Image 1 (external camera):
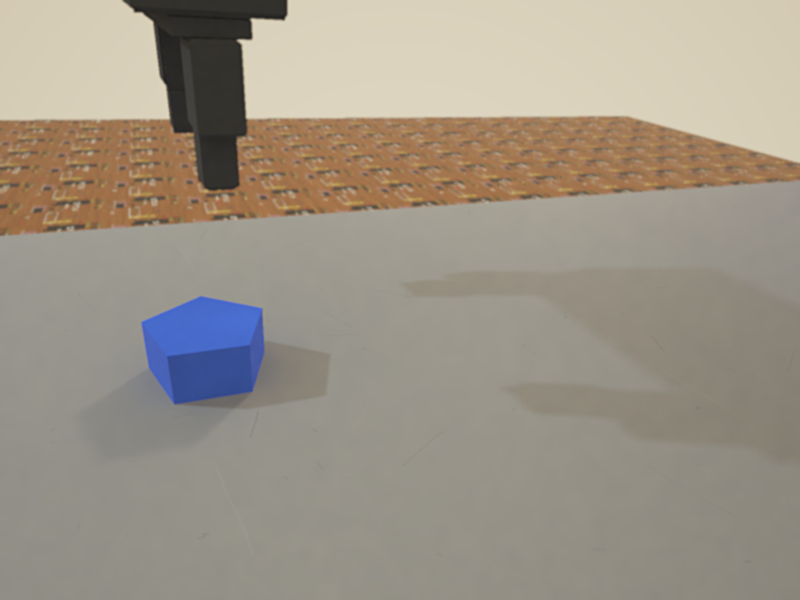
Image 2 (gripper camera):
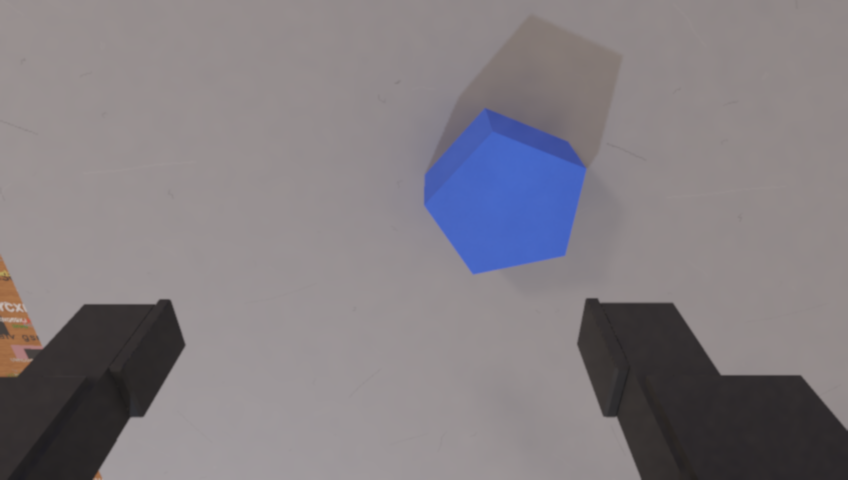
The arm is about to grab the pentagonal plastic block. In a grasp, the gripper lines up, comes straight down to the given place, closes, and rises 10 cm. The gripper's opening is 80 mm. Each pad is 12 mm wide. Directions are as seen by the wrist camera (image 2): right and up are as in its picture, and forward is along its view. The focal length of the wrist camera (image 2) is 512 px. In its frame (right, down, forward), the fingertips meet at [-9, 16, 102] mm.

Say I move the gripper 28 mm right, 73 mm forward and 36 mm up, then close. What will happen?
It's held firmly, and lifts cleanly.

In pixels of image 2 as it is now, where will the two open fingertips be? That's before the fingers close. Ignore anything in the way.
[362, 183] and [596, 181]

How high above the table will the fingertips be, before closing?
5 mm

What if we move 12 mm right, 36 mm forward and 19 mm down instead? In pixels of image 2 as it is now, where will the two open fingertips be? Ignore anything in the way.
[288, 369] and [585, 369]

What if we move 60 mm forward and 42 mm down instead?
[269, 425] and [522, 424]

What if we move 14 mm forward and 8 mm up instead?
[208, 277] and [562, 276]

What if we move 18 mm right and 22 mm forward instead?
[295, 307] and [624, 306]

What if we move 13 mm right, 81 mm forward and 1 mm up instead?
[324, 283] and [547, 282]

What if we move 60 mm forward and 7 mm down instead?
[270, 312] and [522, 311]

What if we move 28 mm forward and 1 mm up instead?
[232, 301] and [546, 300]
